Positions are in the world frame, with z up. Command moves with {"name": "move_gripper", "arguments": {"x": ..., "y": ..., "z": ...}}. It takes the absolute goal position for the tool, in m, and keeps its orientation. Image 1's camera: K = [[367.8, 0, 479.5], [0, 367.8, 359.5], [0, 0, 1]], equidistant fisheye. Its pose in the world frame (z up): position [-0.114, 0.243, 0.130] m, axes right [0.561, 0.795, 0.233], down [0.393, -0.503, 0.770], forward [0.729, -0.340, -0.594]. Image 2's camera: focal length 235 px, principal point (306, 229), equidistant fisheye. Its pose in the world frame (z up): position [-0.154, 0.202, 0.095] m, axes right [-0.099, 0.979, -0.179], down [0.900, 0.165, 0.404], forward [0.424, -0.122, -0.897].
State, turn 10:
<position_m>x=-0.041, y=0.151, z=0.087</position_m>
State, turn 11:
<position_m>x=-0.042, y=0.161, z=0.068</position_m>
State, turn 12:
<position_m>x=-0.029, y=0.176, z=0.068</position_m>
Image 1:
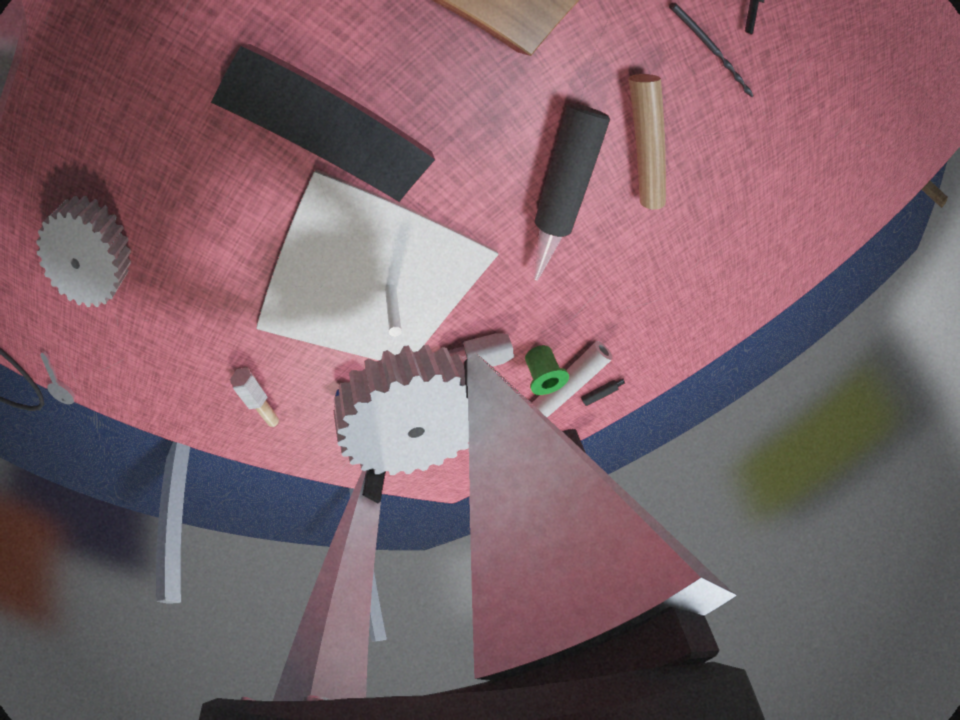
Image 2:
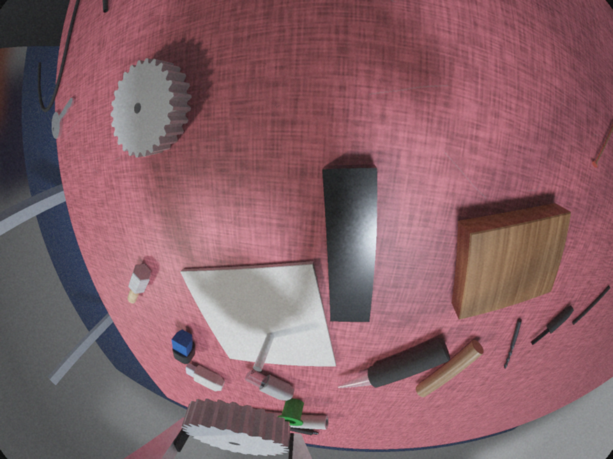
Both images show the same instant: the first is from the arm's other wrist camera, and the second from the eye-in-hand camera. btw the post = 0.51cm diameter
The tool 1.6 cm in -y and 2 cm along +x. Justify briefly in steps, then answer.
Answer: Now at x=-0.029, y=0.176, z=0.068
Move by x=0.020, y=-0.016, z=0.000
x: -0.029 + 0.020 = -0.009
y: 0.176 - 0.016 = 0.160
z: 0.068 + 0.000 = 0.068
Answer: {"name": "move_gripper", "arguments": {"x": -0.009, "y": 0.160, "z": 0.068}}

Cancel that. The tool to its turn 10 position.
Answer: {"name": "move_gripper", "arguments": {"x": -0.041, "y": 0.151, "z": 0.087}}
